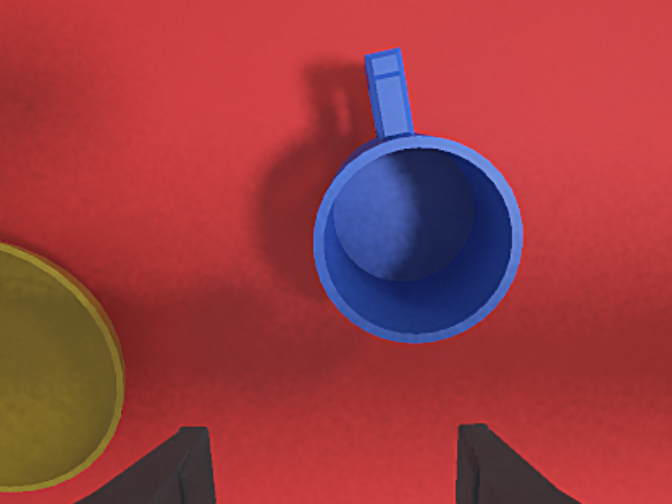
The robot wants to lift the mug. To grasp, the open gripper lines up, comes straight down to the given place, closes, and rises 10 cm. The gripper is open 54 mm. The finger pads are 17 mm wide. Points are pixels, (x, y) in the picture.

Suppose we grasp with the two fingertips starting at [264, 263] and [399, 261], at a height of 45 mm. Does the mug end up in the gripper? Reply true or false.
true
